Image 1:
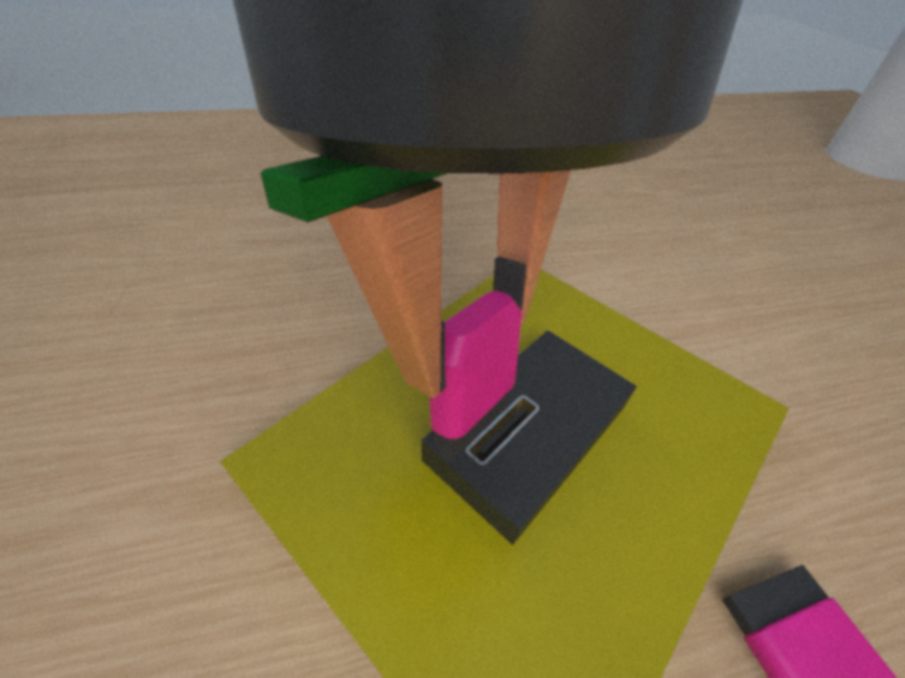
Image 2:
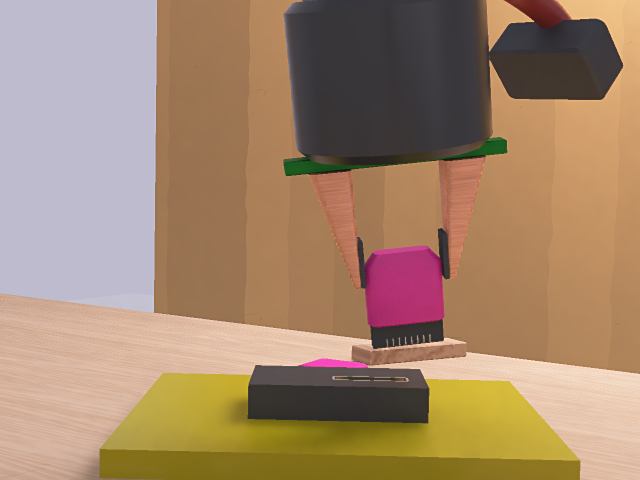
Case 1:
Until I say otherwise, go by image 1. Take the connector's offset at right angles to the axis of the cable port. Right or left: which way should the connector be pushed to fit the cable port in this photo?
It should be pushed to the right.
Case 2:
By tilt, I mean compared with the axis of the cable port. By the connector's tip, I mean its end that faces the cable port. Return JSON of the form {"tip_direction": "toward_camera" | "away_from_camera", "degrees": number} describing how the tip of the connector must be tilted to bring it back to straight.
{"tip_direction": "away_from_camera", "degrees": 10}
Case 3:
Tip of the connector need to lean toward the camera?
No
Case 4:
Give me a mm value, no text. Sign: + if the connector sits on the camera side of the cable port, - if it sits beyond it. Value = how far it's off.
12.6
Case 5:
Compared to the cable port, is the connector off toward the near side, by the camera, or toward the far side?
Toward the near side, 12.6 mm.
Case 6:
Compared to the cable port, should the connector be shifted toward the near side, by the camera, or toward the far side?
Toward the far side, 12.6 mm.
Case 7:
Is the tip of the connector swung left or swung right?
It's swung right.
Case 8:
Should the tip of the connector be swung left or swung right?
It should be swung left.
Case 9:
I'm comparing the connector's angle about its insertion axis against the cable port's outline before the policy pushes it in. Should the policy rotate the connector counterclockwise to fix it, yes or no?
No.
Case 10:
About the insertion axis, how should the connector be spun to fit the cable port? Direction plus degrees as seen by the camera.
CW 5°
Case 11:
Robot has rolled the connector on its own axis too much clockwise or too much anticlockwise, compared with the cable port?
anticlockwise
